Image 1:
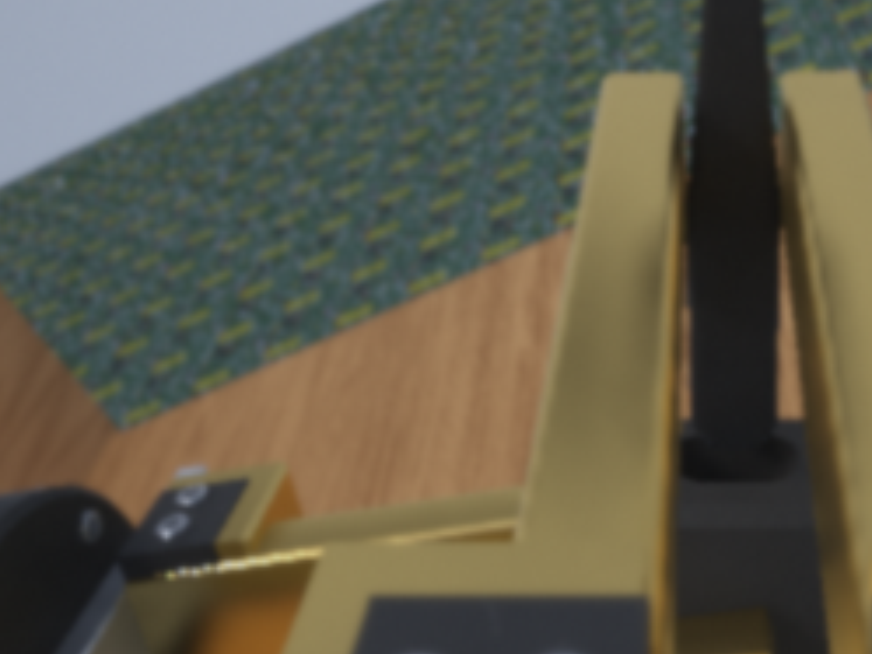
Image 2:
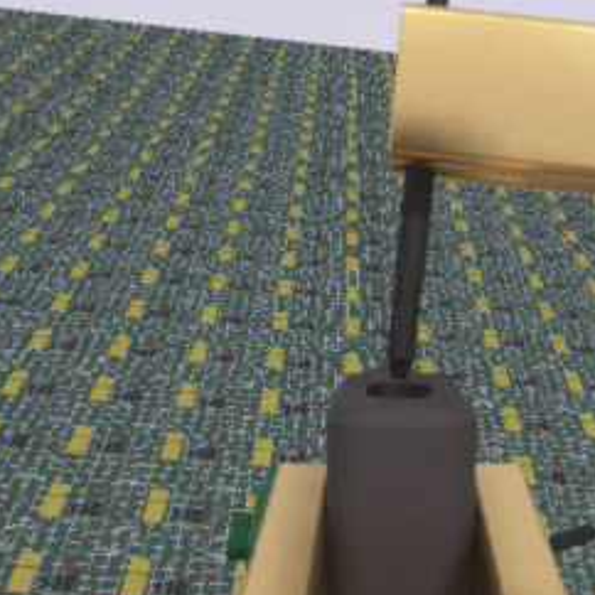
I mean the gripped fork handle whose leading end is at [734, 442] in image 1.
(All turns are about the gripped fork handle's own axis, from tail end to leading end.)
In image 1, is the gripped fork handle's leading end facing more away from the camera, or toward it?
away
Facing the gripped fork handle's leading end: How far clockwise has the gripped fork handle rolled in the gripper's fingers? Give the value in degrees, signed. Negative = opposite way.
0
